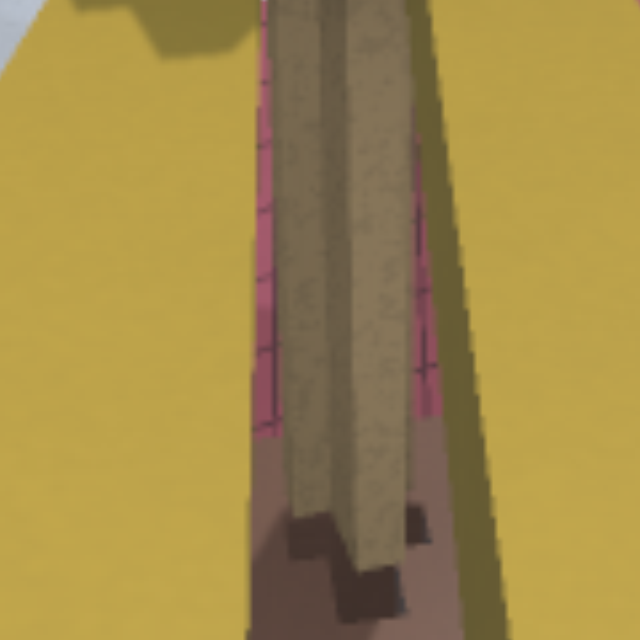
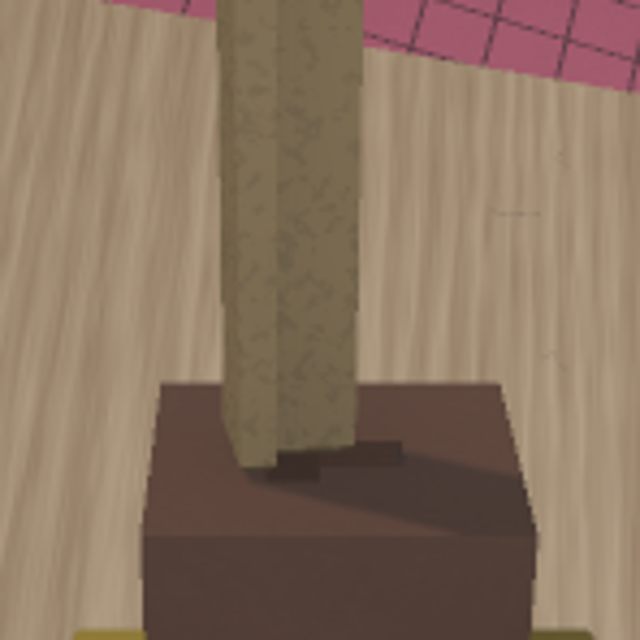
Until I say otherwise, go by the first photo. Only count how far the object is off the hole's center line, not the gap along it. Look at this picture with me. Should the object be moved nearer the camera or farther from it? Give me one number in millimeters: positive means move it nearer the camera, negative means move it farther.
+3 mm
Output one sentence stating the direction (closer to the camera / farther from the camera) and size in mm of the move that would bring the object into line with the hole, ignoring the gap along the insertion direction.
Move it 3 mm closer to the camera.
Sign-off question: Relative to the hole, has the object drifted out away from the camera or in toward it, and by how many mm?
Out away from the camera, 3 mm
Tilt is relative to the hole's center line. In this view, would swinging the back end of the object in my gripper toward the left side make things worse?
No
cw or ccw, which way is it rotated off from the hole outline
ccw
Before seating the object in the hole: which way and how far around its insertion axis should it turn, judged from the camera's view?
clockwise 9.3°
